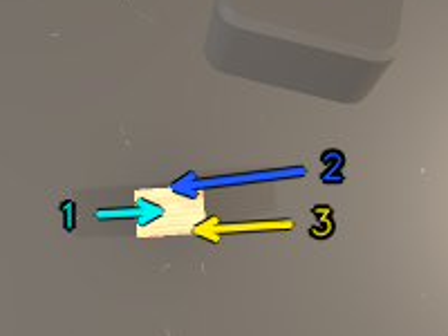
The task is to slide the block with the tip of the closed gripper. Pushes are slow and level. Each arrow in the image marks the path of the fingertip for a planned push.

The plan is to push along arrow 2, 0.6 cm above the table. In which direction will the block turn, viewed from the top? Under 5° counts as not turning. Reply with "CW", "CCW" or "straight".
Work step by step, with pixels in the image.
The push goes from (302, 171) to (175, 187).
In the image, it goes mostly left.
The center of mass is at (169, 211).
The push's line passes above the center of mass.
Pushing left, above the center of mass, turns it counterclockwise.
Answer: CCW
